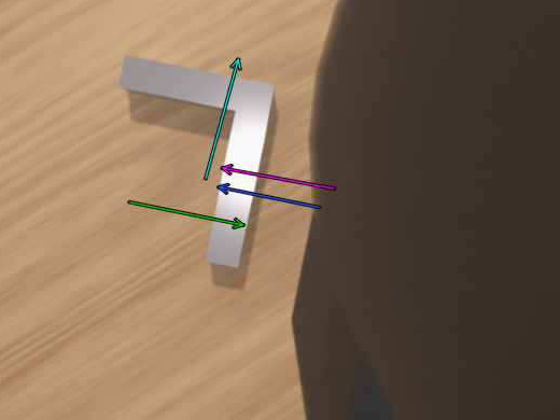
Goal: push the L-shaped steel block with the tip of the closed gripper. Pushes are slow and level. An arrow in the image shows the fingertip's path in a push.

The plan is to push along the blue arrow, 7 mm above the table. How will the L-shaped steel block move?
It slides, and turns clockwise by about 15° (seen from above).
